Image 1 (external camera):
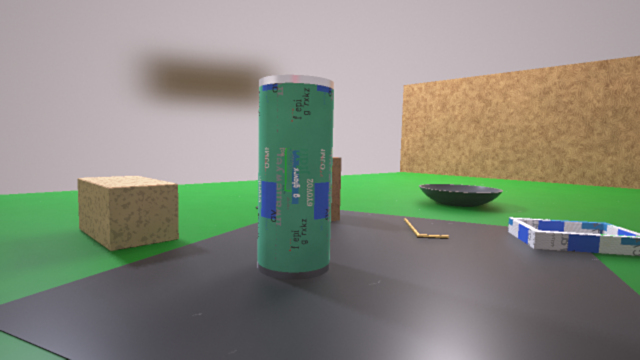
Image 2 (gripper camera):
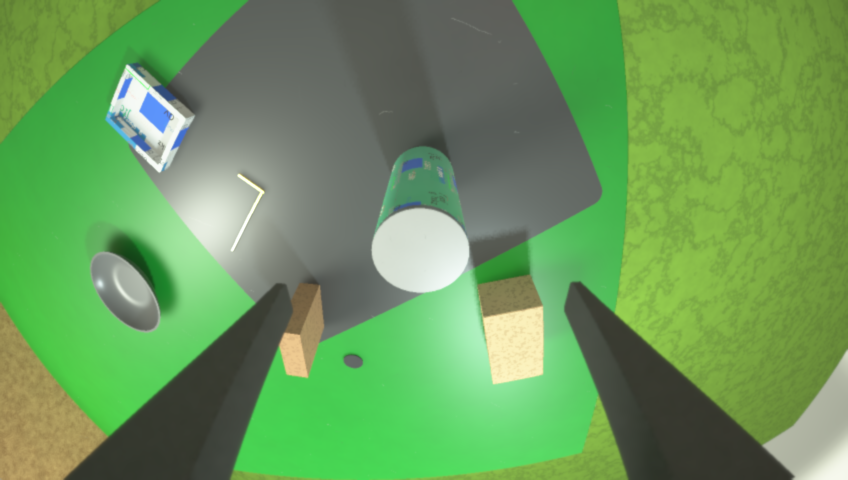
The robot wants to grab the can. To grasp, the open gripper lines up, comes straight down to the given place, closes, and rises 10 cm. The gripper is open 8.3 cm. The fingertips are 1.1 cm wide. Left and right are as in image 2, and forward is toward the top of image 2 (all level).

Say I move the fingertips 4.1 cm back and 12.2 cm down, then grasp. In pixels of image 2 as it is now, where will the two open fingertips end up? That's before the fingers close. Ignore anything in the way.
[362, 231] and [491, 230]

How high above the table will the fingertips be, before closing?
9.8 cm

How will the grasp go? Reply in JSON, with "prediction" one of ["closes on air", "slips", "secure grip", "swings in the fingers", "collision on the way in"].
{"prediction": "secure grip"}

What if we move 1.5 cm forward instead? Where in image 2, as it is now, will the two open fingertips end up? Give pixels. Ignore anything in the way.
[279, 254] and [577, 252]

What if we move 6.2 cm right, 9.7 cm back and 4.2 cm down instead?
[463, 388] and [601, 377]

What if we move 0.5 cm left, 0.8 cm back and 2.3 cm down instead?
[299, 274] and [528, 273]

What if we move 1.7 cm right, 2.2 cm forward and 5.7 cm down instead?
[367, 166] and [567, 168]

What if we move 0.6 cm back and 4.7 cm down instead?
[328, 239] and [527, 238]

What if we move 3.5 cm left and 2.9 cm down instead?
[233, 247] and [447, 246]

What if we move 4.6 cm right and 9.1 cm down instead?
[436, 187] and [588, 189]

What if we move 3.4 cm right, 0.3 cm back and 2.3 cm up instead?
[399, 366] and [688, 343]
